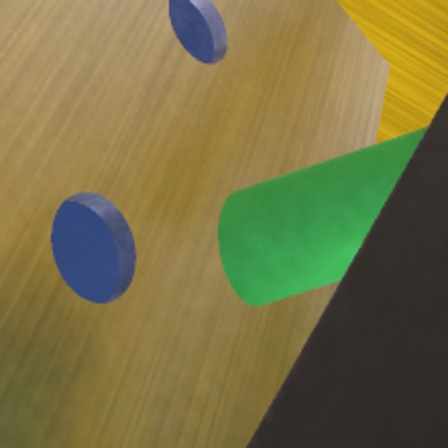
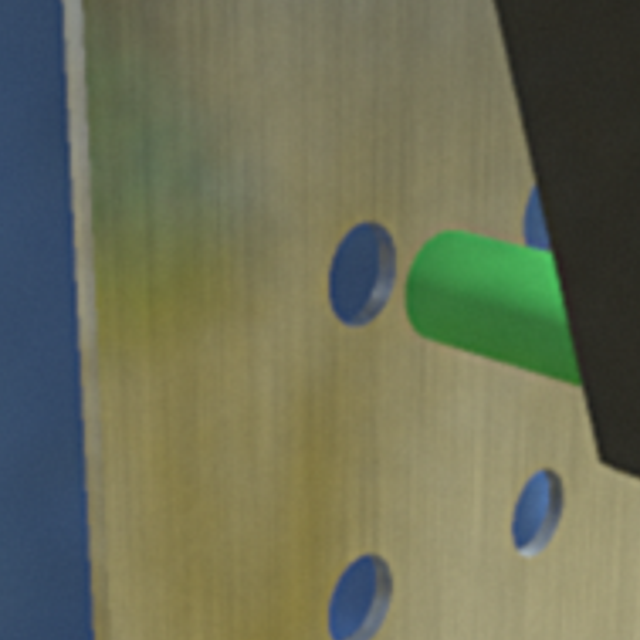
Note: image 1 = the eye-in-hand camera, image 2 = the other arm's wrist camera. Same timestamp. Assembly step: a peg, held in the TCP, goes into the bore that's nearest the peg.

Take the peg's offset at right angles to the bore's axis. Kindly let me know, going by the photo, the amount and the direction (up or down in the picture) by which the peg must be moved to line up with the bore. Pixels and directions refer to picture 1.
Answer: Up, 6.5 mm

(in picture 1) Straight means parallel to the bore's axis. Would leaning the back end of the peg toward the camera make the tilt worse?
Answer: No

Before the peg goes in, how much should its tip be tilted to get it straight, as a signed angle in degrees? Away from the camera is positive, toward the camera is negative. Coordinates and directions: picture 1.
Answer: +4.1°

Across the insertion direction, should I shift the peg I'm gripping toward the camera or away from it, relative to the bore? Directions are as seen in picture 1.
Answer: I should shift it toward the camera.

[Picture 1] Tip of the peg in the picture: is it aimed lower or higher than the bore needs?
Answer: higher

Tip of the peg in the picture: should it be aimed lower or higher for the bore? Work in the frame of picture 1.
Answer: lower

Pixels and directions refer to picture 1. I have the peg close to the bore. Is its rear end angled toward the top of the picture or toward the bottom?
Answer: Bottom
